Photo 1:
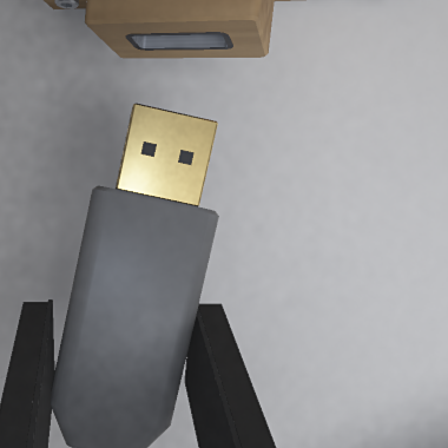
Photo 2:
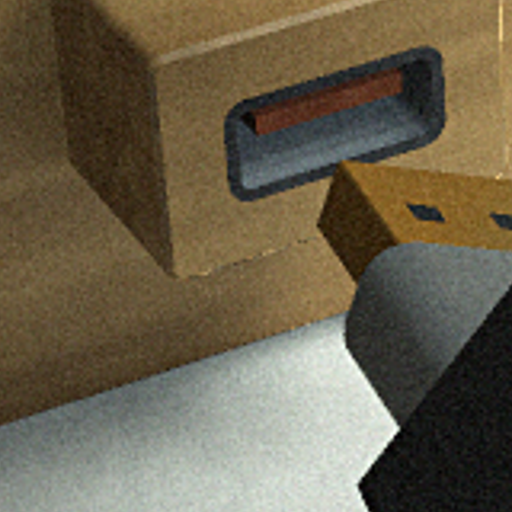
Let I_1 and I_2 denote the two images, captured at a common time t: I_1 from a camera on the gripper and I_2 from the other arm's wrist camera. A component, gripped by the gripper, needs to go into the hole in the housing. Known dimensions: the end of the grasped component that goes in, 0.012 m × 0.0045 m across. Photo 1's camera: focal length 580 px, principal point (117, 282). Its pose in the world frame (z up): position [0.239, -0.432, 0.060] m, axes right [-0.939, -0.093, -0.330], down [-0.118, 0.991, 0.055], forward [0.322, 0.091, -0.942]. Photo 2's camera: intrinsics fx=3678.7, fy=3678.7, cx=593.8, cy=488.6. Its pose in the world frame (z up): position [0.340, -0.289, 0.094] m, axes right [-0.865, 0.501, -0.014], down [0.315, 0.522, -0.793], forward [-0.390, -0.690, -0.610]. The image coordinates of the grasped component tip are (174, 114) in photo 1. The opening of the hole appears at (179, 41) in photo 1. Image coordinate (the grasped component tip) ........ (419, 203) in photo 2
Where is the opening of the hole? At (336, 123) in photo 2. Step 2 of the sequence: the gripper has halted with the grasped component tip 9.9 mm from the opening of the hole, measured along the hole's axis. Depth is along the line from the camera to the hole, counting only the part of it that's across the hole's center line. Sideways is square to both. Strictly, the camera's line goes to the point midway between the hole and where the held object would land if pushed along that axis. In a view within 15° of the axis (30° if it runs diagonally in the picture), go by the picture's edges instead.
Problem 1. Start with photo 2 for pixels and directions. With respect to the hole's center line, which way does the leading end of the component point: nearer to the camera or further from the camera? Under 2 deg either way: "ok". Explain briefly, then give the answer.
Leading end at (419, 203)
10 mm back along its center line: (484, 291)
If it were straight, that would be at (503, 287)
The difference has a component of 10.1 px nearer to the camera
At about 13.22 px/mm, that's 10.1 / 13.22 = 0.8 mm
Its back end leans asin(0.8 / 10) = 5° that way, so its leading end points further from the camera
=> further
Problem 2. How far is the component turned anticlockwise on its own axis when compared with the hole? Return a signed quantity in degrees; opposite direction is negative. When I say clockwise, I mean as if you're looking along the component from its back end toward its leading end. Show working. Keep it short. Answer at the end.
Across its leading end, its midline runs from (407, 237) to (431, 168)
Matched to the hole, that would run from (421, 236) to (417, 169)
So it's rolled about 22° clockwise
=> -22
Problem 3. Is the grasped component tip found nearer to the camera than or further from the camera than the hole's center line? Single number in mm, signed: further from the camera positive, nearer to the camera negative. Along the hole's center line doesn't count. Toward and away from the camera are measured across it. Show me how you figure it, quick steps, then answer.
Photo 2: leading end at (419, 203), hole at (336, 123)
Photo 1: leading end at (174, 114), hole at (179, 41)
Let g be the gap along the axis, d the offset away from photo 2's camera, and s the offset to the right in photo 2
s ≈ 0.1 mm
In photo 2 it looks 6.5 mm out along the axis: 0.64 g + 0.77 d = 6.5
In photo 1 it looks 9.5 mm out along the axis: 0.95 g + 0.2 d - 0.23 s = 9.5
Solving: g = 10.0 mm, d = 0.1 mm
=> 0.1
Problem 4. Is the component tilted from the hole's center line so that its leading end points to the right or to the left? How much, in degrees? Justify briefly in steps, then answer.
Leading end at (419, 203)
10 mm back along its center line: (484, 291)
If it were straight, that would be at (503, 287)
The difference has a component of 16.6 px to the left
At about 18.06 px/mm, that's 16.6 / 18.06 = 0.9 mm
Its back end leans asin(0.9 / 10) = 5° that way, so its leading end points to the right
=> 5 deg right
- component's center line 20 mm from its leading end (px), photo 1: (144, 253)
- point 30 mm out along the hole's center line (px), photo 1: (157, 256)
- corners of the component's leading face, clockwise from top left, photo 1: (133, 102), (218, 121), (212, 126), (131, 107)
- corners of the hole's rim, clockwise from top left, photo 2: (235, 115), (430, 55), (433, 131), (242, 191)
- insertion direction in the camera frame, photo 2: [-0.50, -0.52, 0.69]
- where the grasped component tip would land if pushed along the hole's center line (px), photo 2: (340, 124)
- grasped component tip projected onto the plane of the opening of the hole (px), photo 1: (181, 42)
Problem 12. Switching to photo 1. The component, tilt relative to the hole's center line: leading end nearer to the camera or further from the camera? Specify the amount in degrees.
1 deg nearer
